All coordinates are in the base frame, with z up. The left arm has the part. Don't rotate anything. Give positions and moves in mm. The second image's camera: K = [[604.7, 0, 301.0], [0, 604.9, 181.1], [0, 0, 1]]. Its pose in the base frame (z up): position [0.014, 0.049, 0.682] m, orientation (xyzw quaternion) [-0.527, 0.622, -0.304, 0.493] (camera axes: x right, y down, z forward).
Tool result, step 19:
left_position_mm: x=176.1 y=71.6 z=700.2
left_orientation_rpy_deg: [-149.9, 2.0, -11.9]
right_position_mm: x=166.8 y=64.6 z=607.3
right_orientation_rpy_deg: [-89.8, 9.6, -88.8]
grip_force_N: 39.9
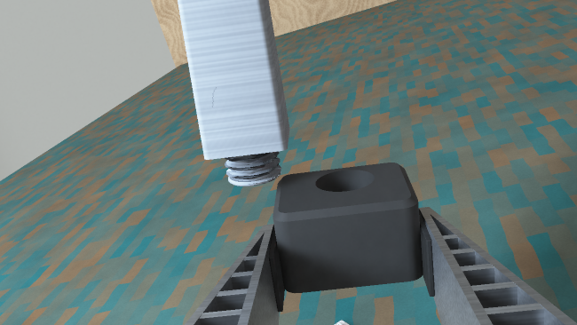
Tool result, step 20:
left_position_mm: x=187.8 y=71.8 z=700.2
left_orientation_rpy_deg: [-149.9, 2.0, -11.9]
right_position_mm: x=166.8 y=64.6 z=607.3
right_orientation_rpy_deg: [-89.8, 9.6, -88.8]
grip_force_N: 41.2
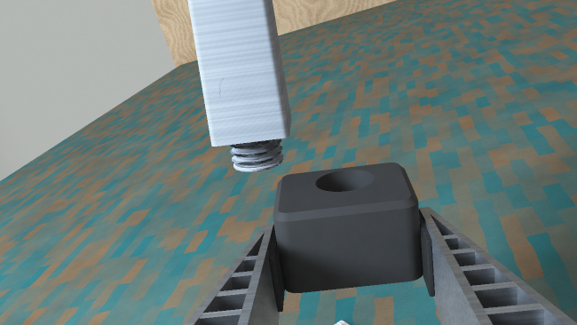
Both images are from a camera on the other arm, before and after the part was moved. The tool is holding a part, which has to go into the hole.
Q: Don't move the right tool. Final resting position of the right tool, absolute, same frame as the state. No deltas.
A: x=166.8 y=64.6 z=607.3
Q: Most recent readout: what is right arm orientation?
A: [-89.8, 9.6, -88.8]
